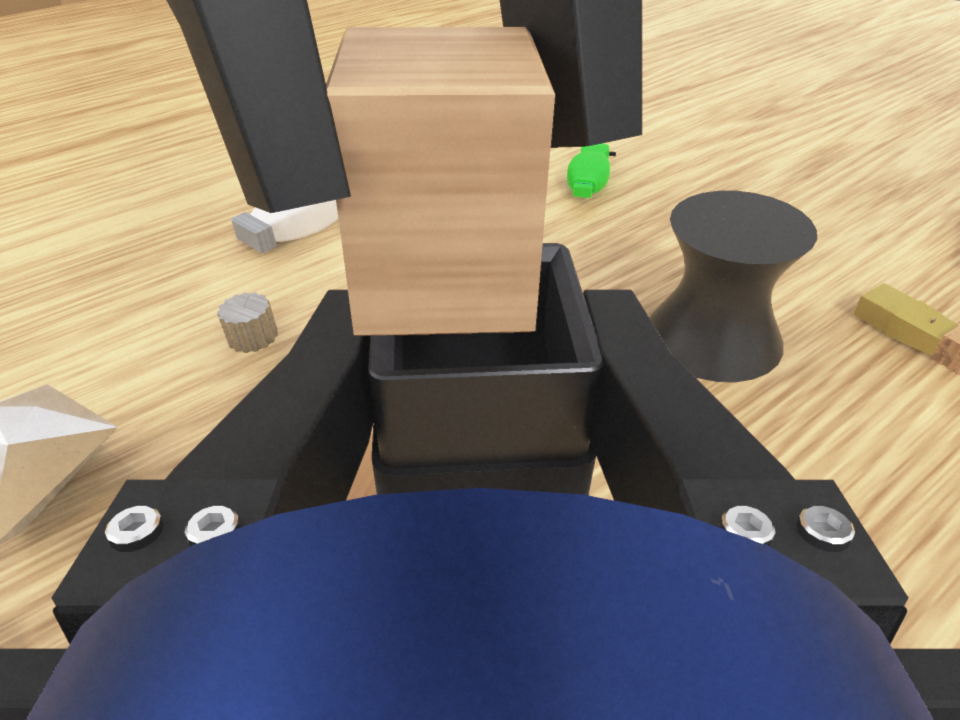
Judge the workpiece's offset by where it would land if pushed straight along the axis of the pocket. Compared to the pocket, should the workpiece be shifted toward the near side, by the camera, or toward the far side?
Toward the far side, 7.9 mm.
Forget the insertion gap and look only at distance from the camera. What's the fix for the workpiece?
Move it away from the camera.
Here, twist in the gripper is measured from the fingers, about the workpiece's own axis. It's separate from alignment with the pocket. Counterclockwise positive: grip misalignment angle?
-24°
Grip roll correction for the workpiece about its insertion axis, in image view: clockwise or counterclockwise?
counterclockwise
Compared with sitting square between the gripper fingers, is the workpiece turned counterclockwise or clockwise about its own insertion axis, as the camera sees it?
Clockwise
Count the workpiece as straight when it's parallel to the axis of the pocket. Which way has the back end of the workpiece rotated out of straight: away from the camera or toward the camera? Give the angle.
Away from the camera, 2°
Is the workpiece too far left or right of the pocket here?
left
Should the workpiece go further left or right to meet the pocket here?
right
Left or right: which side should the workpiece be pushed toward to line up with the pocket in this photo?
right
